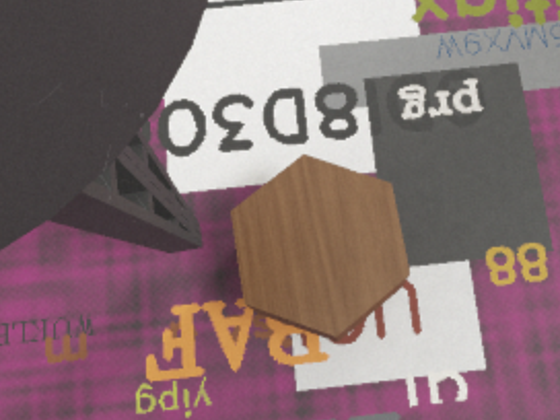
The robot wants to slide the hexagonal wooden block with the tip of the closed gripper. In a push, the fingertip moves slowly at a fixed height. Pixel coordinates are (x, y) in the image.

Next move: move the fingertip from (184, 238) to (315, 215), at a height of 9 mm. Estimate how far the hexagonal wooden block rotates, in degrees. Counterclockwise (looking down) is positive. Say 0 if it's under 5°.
-23
